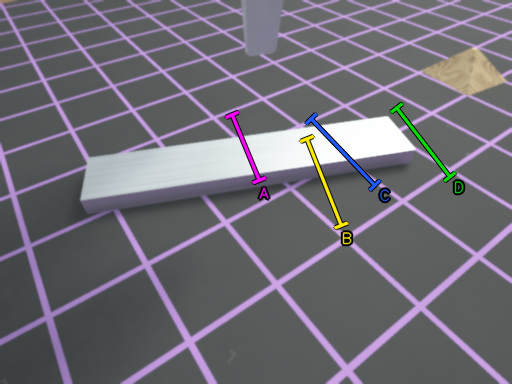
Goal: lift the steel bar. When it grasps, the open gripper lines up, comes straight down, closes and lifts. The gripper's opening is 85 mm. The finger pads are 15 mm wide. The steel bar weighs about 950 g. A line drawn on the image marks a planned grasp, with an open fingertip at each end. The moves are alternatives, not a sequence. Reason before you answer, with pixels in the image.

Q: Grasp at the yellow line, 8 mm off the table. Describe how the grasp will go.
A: Open fingertips: [306, 138] and [341, 225]
Way in: a finger hits the steel bar at [298, 134].
Answer: A finger hits the steel bar on the way in.

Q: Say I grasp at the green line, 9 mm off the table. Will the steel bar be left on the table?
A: Open fingertips: [396, 108] and [449, 176]
Way in: clear.
Between the pads: nothing. They close 6 mm to the side of it.
Answer: Yes.
